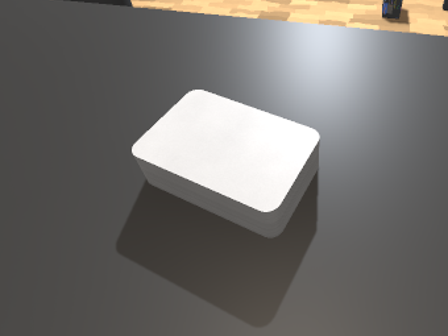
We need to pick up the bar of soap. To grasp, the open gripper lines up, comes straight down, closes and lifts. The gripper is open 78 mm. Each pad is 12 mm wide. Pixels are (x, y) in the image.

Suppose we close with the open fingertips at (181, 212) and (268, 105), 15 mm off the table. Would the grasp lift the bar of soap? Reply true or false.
true
